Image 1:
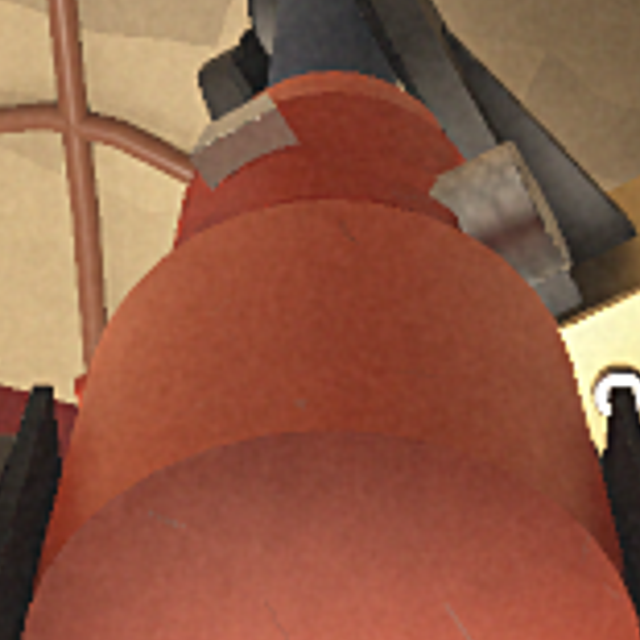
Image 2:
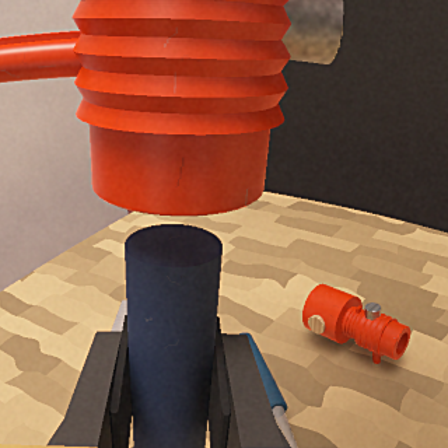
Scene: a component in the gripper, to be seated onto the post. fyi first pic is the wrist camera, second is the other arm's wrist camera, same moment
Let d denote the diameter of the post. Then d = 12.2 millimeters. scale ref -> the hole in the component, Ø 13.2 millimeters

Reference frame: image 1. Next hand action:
It's lined up and straight, so push it straight on.
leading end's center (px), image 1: (333, 189)
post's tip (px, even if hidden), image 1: (332, 157)
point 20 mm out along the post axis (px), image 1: (331, 260)
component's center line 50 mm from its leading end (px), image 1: (331, 574)
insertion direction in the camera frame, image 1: [-0.03, -0.62, 0.78]
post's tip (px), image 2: (173, 243)
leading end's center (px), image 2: (178, 183)
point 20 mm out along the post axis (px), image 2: (178, 84)
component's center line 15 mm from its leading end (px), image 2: (181, 58)
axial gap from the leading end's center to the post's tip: 7.9 mm
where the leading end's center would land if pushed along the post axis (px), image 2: (176, 242)
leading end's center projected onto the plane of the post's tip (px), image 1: (333, 153)
